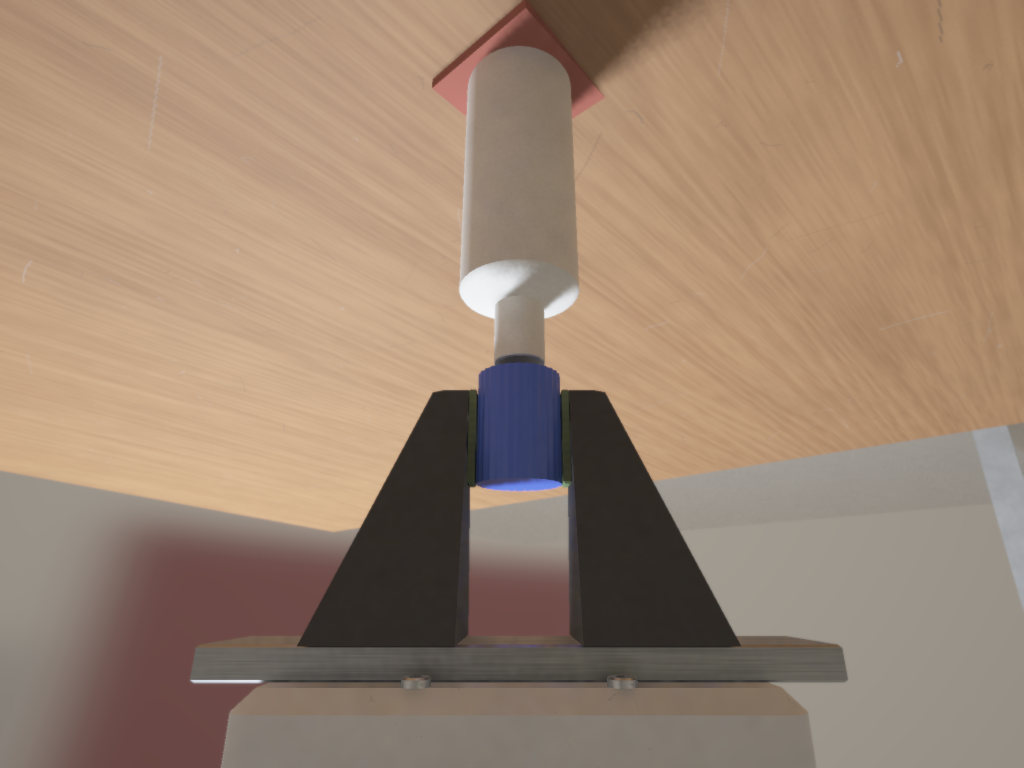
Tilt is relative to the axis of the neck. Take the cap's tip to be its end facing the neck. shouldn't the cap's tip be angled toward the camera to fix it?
no

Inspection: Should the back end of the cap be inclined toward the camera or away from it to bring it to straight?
The back end should be inclined 2° toward the camera.
